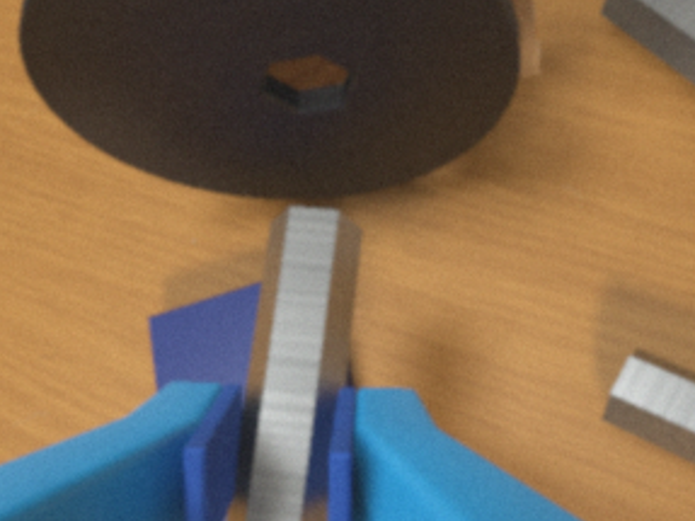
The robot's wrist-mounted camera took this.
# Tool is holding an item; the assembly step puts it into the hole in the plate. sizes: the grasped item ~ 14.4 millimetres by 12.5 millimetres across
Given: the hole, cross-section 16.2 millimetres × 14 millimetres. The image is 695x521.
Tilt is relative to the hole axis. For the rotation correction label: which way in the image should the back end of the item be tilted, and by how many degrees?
Right, 5°
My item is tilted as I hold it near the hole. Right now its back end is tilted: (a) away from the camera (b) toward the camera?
a
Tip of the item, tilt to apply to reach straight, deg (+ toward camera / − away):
-2°
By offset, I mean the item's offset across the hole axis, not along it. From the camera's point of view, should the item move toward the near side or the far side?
Toward the far side.
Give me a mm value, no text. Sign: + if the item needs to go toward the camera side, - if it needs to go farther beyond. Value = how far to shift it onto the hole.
-2.8
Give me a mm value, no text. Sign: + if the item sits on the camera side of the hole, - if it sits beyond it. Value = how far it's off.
2.8
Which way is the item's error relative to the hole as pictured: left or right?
Right
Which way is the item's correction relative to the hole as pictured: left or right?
Left
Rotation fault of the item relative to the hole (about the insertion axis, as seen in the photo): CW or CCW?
CW
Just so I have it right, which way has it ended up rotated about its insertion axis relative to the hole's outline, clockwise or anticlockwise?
Clockwise
